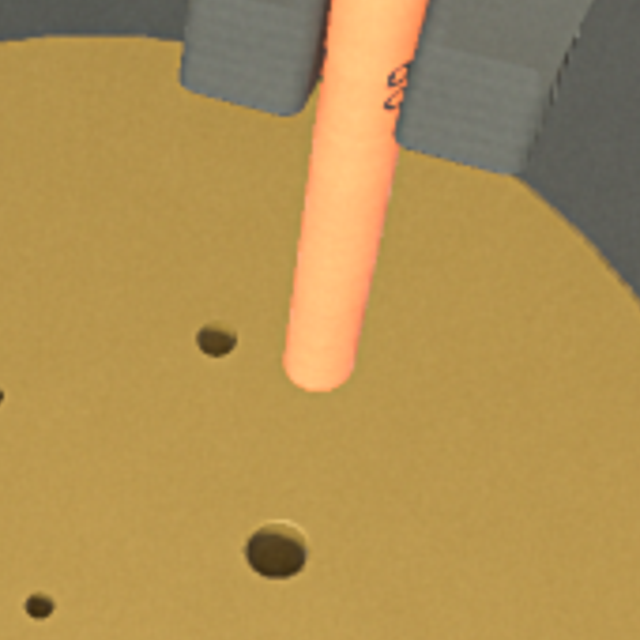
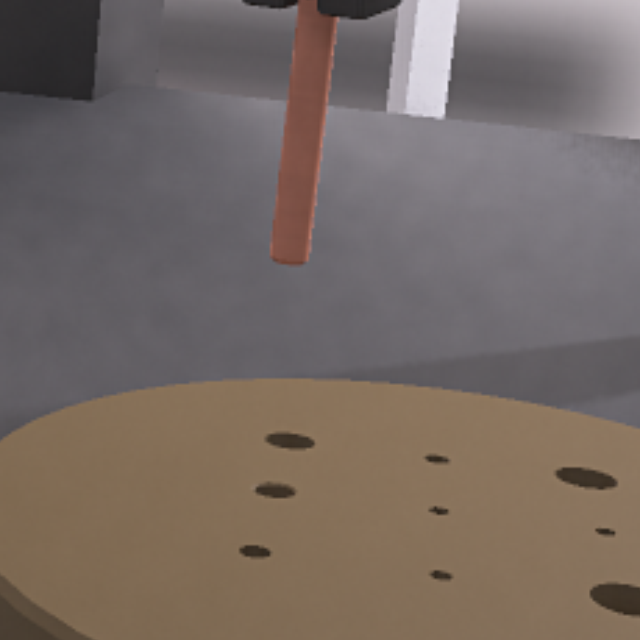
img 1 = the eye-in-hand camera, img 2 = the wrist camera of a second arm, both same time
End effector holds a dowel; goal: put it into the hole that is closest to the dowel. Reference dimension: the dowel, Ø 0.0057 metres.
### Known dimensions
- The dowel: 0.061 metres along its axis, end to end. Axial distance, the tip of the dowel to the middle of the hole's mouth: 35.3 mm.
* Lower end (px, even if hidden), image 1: (318, 363)
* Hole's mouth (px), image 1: (277, 549)
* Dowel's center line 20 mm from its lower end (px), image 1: (341, 232)
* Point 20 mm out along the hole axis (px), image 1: (294, 467)
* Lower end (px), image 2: (288, 262)
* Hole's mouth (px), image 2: (274, 489)
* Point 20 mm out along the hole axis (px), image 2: (288, 361)
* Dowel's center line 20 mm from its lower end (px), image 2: (304, 125)
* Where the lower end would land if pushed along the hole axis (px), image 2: (263, 493)
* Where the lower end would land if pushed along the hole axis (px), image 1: (285, 527)
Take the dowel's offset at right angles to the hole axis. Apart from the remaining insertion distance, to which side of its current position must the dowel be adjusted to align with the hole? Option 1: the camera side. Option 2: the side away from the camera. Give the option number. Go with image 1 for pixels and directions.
1
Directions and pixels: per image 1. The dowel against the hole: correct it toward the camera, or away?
toward the camera
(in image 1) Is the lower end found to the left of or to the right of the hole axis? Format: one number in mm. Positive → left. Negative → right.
-0.3
